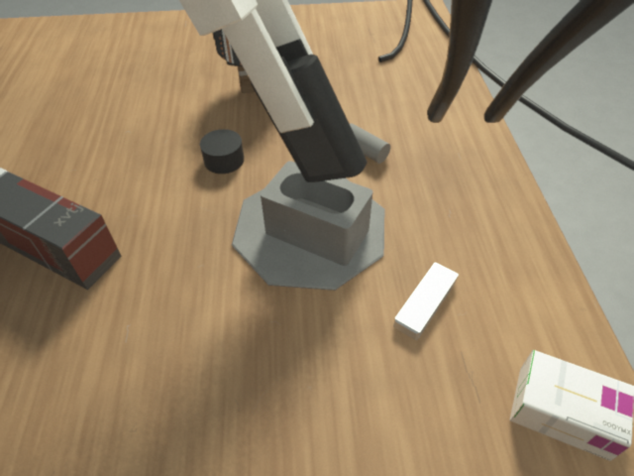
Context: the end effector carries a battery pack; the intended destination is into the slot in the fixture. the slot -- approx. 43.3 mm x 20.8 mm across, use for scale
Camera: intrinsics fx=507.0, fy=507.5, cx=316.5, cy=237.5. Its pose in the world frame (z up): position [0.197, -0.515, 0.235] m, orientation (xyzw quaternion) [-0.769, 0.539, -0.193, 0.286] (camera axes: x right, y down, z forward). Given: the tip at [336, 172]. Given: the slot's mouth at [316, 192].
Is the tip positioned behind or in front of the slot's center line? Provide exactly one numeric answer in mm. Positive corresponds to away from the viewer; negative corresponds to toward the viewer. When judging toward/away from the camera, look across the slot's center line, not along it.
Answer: 2
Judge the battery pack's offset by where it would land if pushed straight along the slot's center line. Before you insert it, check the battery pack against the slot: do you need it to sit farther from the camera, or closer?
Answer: Closer
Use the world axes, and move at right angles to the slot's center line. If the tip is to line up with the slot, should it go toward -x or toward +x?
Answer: -x
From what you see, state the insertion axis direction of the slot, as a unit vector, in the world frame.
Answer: [0.00, 0.00, -1.00]
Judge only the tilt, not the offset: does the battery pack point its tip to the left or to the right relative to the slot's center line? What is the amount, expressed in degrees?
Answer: 25° right
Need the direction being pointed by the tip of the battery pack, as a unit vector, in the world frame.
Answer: [-0.05, -0.47, -0.88]
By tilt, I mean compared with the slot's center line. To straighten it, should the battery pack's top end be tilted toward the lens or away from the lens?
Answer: Toward the lens, 13 degrees.
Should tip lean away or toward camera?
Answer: away
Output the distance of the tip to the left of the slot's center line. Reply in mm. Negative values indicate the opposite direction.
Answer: -11
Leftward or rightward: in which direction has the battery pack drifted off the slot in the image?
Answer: Rightward
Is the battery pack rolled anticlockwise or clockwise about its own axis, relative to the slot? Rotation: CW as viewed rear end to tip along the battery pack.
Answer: anticlockwise
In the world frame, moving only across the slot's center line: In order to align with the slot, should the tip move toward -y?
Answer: no
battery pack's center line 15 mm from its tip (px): [324, 150]
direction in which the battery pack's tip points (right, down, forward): [0.43, 0.73, 0.53]
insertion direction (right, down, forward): [0.01, 0.65, 0.76]
